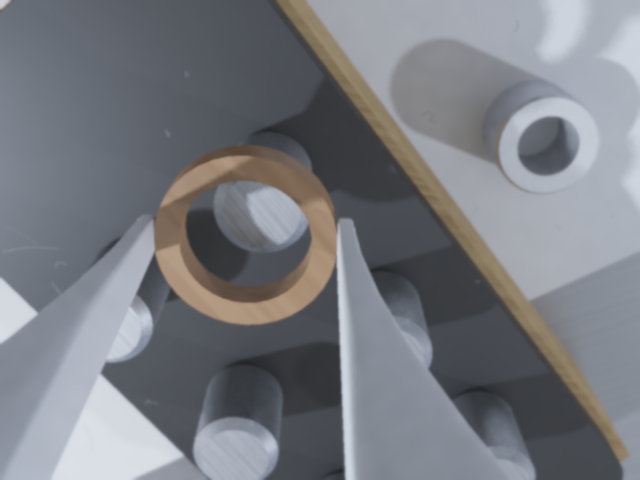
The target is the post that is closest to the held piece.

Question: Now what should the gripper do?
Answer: It's lined up and straight, so push it straight on.
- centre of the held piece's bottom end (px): (249, 229)
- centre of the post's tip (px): (261, 211)
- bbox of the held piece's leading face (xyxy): [161, 144, 336, 306]
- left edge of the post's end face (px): (223, 203)
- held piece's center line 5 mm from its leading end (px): (246, 239)
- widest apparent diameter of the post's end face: 78 px
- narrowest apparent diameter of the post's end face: 72 px
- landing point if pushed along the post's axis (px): (252, 216)
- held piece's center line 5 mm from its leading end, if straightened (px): (246, 239)
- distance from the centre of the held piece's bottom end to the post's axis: 2.2 mm
